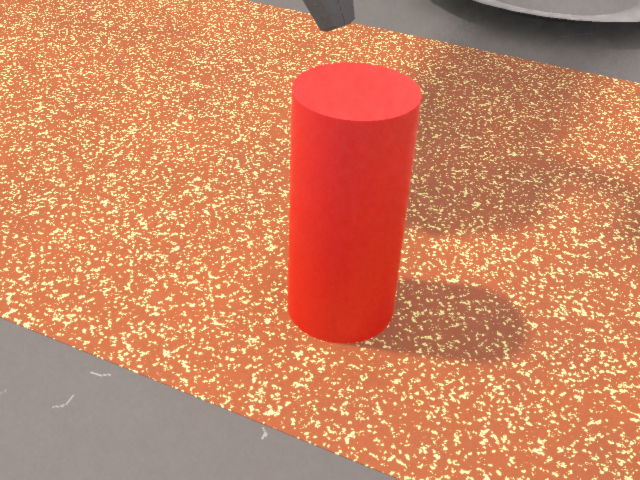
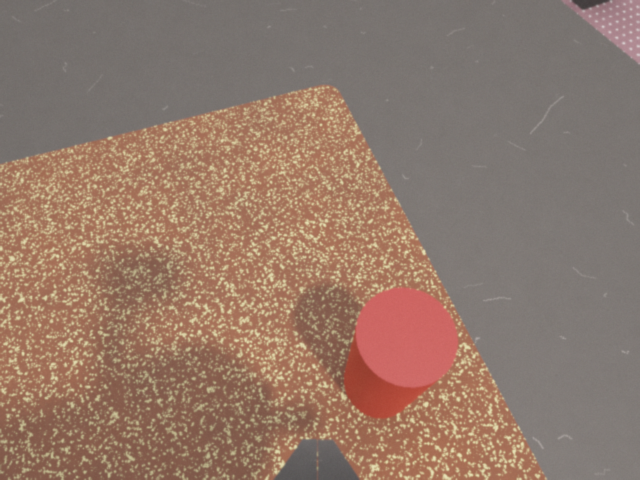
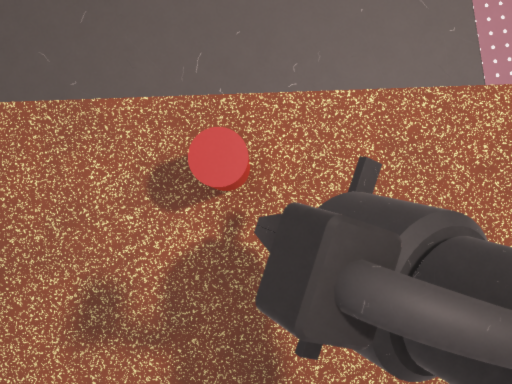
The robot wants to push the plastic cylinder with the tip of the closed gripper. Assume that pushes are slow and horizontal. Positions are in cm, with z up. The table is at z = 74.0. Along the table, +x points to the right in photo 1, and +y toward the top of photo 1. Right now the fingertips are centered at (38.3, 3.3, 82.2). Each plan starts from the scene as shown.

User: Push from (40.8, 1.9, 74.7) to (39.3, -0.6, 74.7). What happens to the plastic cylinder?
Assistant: It slides along, and stays upright.

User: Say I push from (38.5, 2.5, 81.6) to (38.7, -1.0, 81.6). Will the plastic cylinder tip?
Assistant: Yes.
